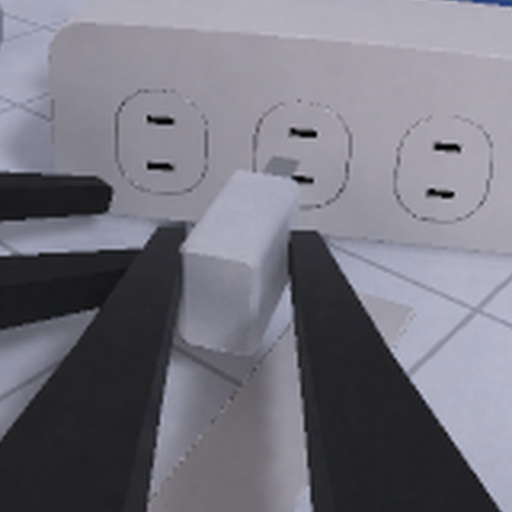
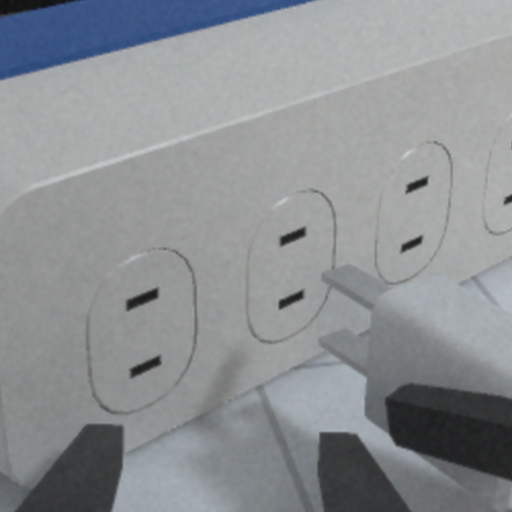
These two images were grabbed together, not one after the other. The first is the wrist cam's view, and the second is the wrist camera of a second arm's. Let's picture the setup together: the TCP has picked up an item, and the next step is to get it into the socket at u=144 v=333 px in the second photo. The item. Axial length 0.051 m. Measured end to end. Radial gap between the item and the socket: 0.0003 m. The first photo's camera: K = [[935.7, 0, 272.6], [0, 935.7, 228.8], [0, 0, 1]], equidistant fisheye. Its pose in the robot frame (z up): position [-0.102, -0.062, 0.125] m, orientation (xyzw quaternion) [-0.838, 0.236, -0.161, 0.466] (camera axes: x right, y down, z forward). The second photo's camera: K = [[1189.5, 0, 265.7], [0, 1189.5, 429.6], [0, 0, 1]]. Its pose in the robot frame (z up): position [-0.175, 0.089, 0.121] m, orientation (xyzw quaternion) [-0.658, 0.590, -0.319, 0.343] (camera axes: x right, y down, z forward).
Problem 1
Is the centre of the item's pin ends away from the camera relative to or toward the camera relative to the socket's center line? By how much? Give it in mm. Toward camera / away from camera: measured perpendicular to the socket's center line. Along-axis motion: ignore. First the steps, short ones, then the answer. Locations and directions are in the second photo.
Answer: The second photo: tip at (332, 303), socket at (144, 333)
The first photo: tip at (284, 184), socket at (160, 143)
Let g be the gap along the axis, d the offset away from the second photo's camera, and s the offset downward in the second photo
s ≈ -19.0 mm
In the second photo it looks 26.0 mm out along the axis: 0.73 g + 0.68 d + 0.04 s = 26.0
In the first photo it looks 29.8 mm across the axis (right is positive): 0.97 d - 0.24 s = 29.8
Solving: g = 12.4 mm, d = 26.0 mm
Answer: Away, 26.0 mm
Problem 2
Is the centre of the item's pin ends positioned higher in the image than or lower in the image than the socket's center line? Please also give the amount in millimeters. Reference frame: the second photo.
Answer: Higher, 19.0 mm
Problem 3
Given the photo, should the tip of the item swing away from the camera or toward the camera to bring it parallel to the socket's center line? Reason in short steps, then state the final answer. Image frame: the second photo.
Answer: Tip at (332, 303)
30 mm back along its center line: (451, 378)
If it were straight, that would be at (470, 368)
The difference has a component of 11.0 px toward the camera
At about 3.05 px/mm, that's 11.0 / 3.05 = 3.6 mm
Its back end leans asin(3.6 / 30) = 7° that way, so its tip points away from the camera
Answer: Toward
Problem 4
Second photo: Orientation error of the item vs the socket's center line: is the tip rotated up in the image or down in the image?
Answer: Up
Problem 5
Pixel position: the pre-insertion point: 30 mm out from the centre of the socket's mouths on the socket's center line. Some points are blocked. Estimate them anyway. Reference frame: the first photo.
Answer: (131, 202)
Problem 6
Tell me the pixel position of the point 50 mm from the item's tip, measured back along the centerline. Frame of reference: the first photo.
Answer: (217, 302)
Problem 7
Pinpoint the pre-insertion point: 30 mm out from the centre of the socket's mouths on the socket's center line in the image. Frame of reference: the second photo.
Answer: (273, 405)
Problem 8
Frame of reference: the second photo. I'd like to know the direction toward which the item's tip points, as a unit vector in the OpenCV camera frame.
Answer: [-0.59, -0.46, 0.67]
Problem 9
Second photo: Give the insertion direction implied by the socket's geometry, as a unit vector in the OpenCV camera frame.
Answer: [-0.70, -0.41, 0.58]
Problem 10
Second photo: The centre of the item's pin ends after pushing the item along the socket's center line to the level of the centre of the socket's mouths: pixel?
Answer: (281, 279)
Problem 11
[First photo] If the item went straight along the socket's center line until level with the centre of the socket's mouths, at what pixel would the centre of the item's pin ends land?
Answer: (289, 160)
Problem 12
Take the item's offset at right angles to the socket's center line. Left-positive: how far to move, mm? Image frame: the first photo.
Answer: 31.2 mm
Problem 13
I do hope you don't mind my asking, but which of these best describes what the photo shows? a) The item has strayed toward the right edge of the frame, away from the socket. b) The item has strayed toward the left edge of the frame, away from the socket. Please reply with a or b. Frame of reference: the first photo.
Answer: a
